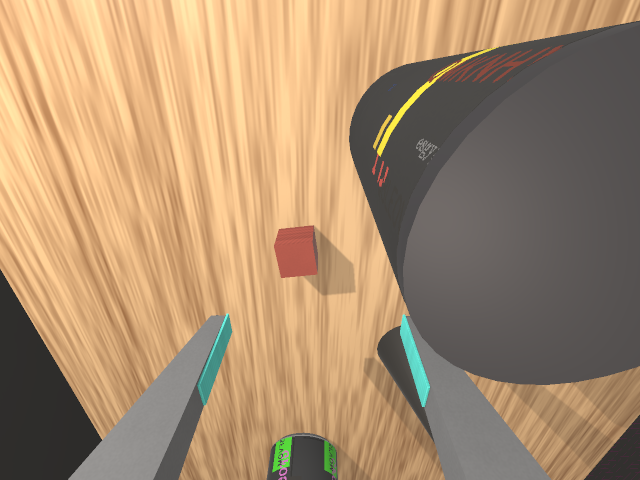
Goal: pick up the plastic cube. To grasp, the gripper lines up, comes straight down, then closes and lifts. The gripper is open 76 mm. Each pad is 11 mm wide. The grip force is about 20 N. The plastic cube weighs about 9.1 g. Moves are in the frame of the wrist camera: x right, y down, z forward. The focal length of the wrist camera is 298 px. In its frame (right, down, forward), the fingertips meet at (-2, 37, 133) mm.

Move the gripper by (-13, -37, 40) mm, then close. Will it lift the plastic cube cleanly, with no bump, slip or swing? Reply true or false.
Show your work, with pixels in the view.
Open fingertips: (229, 239) and (360, 239)
Their height above the table: 12 mm
Way in: clear.
The fingers overlap it by 10 mm from their tips.
Width at the pads: 22 mm
Once gripped, the pads press on it head-on.
Weight: about 9.1 g
Center of mass: (297, 251), 8 mm horizontally from the middle of where it's gripped
The pads can hold that.
Answer: true

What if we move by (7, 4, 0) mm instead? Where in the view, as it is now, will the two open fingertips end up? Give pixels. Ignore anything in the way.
(246, 330) and (416, 331)

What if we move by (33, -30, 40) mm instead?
(307, 252) and (438, 253)

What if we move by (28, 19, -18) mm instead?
(289, 385) and (487, 387)

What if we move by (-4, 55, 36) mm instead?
(242, 400) and (376, 401)
